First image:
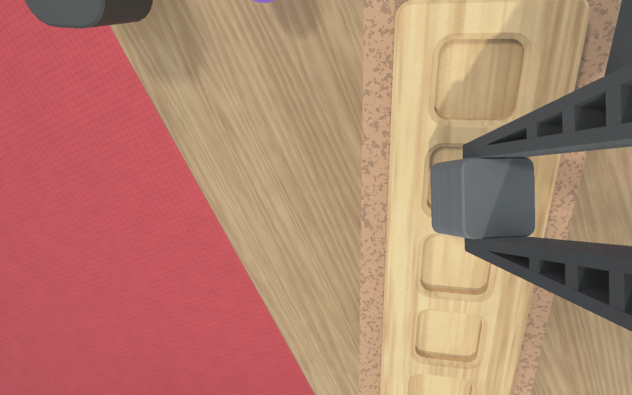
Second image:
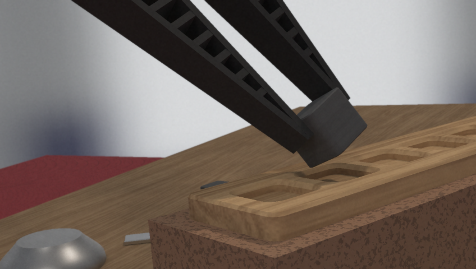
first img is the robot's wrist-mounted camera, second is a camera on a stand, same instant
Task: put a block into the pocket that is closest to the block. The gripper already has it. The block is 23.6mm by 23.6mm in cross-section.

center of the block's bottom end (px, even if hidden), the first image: (462, 197)
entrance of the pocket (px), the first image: (466, 184)
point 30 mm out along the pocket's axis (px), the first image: (475, 223)
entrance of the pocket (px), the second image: (336, 171)
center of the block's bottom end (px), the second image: (339, 147)
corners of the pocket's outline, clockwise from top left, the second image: (293, 174), (335, 163), (380, 169), (338, 181)
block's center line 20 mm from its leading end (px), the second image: (310, 110)
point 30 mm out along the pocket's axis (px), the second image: (332, 103)
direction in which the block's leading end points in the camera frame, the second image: [0.62, 0.78, 0.09]
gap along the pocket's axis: 11.0 mm
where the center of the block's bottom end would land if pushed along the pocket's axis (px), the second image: (340, 172)
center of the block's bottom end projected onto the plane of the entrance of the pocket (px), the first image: (460, 184)
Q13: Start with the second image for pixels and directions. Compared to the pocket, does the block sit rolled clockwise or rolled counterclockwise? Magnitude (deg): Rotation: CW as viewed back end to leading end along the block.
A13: 0°
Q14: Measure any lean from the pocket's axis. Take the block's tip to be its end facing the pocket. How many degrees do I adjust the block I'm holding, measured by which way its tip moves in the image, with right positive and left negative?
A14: -33°
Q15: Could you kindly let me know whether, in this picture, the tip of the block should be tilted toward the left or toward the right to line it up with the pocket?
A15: The tip should be tilted toward the left.
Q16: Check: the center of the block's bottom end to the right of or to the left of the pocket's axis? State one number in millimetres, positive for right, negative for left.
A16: 1.7
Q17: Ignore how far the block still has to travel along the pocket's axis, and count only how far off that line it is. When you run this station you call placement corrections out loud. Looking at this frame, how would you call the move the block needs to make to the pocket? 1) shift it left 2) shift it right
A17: 1
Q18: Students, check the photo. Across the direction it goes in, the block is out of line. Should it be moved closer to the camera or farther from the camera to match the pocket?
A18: Farther
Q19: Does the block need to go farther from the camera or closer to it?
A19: Farther from the camera, by 1.1 mm.
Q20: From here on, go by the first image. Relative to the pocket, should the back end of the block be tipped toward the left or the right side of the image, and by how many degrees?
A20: Toward the left side, 29 degrees
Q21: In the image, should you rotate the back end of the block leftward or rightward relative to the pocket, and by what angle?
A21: Leftward, 29°
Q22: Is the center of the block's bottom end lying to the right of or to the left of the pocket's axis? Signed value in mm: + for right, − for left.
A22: -2.0
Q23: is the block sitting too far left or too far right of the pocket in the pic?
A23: too far left
